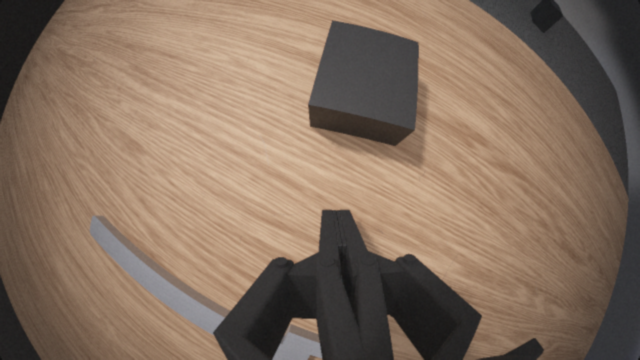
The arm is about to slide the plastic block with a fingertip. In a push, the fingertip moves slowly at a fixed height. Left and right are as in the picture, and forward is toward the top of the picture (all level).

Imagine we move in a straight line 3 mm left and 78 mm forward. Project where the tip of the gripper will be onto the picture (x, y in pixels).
(328, 96)

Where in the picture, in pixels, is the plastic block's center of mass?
(365, 81)

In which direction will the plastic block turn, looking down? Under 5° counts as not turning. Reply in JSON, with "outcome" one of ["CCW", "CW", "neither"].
{"outcome": "CW"}
